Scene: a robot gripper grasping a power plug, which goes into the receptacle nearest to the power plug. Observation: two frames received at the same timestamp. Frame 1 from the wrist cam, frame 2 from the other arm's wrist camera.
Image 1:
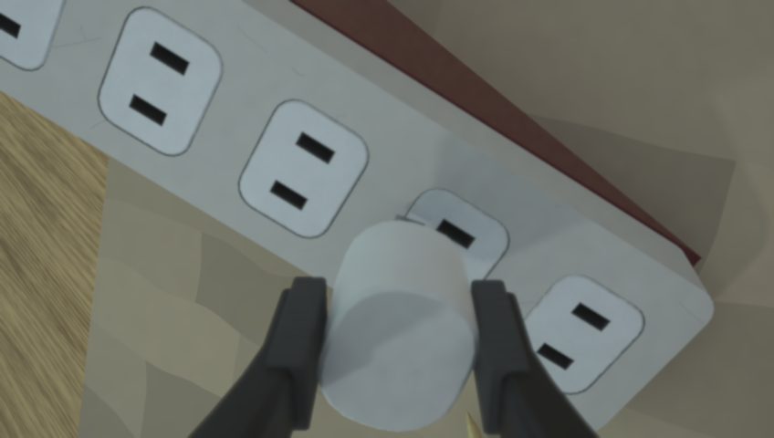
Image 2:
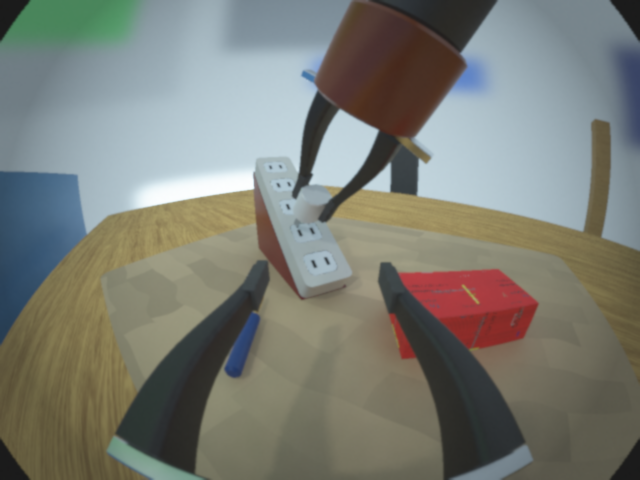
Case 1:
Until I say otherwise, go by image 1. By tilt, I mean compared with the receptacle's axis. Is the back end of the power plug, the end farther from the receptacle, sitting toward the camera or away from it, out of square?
Toward the camera
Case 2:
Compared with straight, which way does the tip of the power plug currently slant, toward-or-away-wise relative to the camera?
Away from the camera
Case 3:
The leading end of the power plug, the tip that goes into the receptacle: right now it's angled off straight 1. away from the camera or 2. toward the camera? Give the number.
1
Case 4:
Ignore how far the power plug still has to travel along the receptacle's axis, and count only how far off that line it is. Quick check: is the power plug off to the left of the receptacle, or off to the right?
It's off to the left.
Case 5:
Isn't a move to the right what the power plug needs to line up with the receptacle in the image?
Yes
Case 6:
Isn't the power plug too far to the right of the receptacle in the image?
No
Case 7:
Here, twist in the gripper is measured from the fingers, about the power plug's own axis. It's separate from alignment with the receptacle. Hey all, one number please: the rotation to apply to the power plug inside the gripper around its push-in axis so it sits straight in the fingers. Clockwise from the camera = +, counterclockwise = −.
-19°
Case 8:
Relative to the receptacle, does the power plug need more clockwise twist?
Yes.
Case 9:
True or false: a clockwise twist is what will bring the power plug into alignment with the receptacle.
True
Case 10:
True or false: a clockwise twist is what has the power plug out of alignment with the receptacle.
False
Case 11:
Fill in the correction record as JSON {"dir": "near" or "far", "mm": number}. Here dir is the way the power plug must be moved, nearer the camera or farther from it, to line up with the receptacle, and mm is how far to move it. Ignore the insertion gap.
{"dir": "far", "mm": 1}
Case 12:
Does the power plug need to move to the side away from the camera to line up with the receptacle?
Yes
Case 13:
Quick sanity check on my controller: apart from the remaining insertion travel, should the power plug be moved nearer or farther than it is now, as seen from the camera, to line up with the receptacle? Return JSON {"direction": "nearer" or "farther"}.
{"direction": "farther"}
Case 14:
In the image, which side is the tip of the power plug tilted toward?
Left
